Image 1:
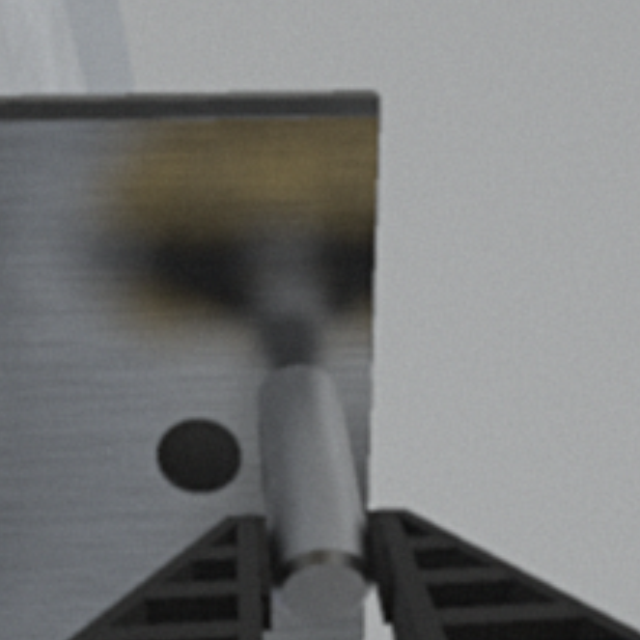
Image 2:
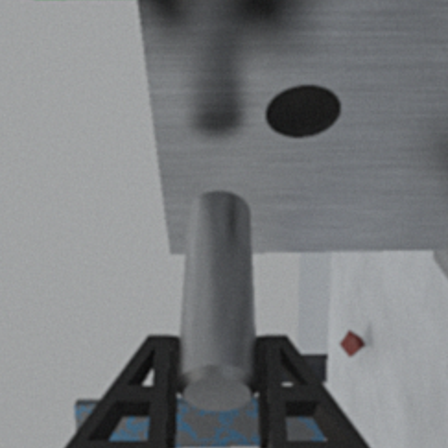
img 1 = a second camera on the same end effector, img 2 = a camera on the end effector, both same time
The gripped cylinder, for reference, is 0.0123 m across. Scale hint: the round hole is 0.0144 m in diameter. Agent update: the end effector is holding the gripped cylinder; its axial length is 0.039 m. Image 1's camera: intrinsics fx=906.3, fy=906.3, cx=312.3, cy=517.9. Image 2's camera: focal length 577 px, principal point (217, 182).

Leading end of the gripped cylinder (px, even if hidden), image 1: (297, 395)
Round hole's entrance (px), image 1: (199, 457)
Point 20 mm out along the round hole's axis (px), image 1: (193, 520)
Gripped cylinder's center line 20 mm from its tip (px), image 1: (309, 484)
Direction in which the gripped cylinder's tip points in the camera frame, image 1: [-0.09, -0.68, 0.72]
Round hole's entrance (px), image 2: (303, 112)
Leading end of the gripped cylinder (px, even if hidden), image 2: (219, 209)
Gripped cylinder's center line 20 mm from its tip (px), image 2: (218, 290)
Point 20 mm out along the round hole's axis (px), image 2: (315, 198)
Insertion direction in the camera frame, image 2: [-0.02, -0.80, 0.61]
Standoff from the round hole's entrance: 11.2 mm
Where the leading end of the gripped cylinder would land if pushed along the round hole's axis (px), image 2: (218, 165)
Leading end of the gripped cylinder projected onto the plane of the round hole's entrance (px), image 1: (293, 366)
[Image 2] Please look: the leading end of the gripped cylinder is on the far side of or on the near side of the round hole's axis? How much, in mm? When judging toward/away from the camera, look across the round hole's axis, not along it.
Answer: Far side, 13.8 mm
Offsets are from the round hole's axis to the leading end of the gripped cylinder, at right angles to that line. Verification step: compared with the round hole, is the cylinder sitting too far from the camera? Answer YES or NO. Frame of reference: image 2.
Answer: YES
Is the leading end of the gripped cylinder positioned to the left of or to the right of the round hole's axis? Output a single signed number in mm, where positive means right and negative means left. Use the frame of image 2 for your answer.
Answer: -17.7
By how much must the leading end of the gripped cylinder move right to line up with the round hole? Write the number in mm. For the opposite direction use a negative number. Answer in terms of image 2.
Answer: 17.7
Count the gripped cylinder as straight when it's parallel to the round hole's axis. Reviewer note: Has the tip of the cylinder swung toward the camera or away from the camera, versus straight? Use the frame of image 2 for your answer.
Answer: The tip has swung 12° away from the camera.
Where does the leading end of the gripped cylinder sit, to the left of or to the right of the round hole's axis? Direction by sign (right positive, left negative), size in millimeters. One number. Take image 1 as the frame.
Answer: 15.3
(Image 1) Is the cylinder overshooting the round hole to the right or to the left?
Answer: right
